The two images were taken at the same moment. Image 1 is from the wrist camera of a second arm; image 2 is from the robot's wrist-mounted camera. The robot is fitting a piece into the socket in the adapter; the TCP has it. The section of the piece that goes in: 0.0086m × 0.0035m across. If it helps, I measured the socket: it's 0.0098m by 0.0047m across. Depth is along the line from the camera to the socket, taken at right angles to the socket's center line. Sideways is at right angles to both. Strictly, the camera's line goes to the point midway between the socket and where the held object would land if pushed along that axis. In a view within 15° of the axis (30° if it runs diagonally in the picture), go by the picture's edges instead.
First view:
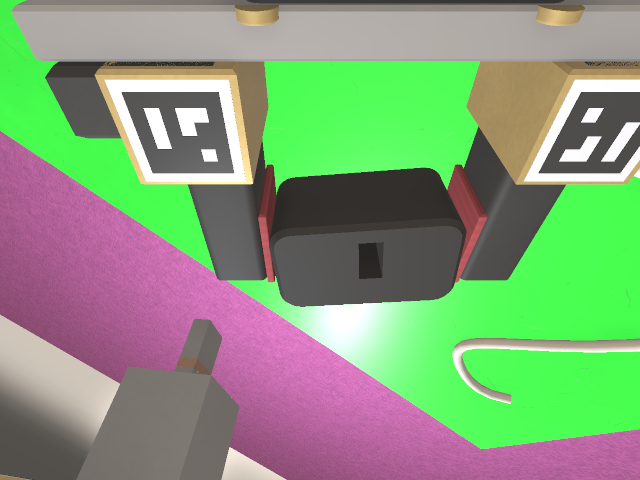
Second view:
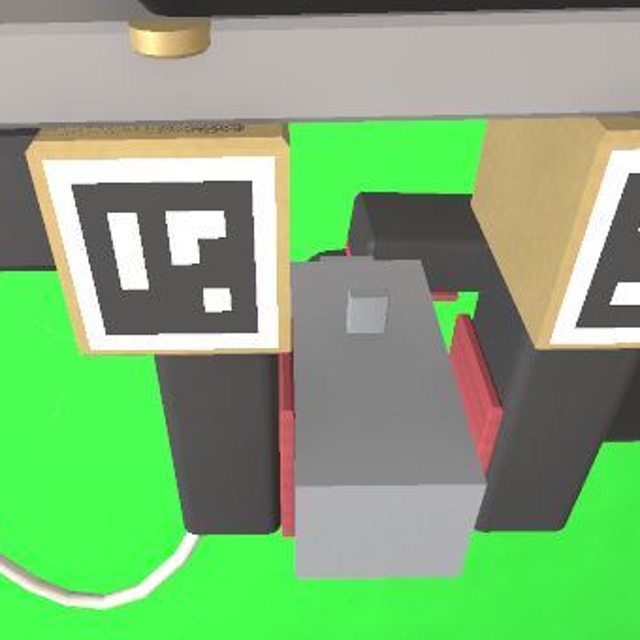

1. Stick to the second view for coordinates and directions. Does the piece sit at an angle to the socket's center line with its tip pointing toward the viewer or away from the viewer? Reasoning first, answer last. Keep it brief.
Tip at (345, 265)
50 mm back along its center line: (377, 493)
If it were straight, that would be at (439, 523)
The difference has a component of 39.6 px toward the viewer
At about 4.27 px/mm, that's 39.6 / 4.27 = 9.3 mm
Its back end leans asin(9.3 / 50) = 11° that way, so its tip points away from the viewer
Final answer: Away
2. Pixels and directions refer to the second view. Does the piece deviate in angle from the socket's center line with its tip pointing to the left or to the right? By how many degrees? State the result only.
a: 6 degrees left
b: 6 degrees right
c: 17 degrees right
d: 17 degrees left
b
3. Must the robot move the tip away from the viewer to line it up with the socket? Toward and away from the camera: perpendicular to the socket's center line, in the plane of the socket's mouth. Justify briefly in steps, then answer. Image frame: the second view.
The second view: tip at (345, 265), socket at (383, 380)
The first view: tip at (209, 328), socket at (370, 261)
Let g be the gap along the axis, d the offset away from the second view's camera, and s the offset to the right in the second view
s ≈ 0.6 mm
In the second view it looks -19.9 mm out along the axis: 0.77 g + 0.64 d = -19.9
In the first view it looks -36.4 mm across the axis (right is positive): 0.97 d - 0.23 s = -36.4
Solving: g = 5.2 mm, d = -37.4 mm
Final answer: Yes
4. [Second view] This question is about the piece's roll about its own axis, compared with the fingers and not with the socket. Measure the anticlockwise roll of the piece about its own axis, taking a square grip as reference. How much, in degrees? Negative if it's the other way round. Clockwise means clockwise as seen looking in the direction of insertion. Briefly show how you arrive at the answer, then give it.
Across its tip, its midline runs from (320, 265) to (370, 264)
Square in the fingers, that would run from (320, 265) to (370, 264)
So it's rolled about 0°
Final answer: 0
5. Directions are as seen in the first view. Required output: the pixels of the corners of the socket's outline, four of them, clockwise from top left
(358, 243), (383, 242), (382, 277), (359, 279)
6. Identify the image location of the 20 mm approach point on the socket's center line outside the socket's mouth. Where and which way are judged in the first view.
(384, 350)
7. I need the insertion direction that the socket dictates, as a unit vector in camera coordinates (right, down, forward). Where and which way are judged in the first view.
[0.01, -0.66, 0.75]
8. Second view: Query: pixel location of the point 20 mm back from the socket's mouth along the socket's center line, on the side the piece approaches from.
(410, 455)
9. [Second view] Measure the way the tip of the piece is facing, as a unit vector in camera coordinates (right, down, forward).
[0.00, -0.71, 0.70]
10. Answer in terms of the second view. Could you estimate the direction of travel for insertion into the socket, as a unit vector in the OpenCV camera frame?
[-0.16, -0.79, 0.59]
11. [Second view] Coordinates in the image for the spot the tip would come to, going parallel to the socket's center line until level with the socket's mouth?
(338, 246)
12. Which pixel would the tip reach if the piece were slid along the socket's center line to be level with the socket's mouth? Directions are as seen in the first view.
(214, 309)
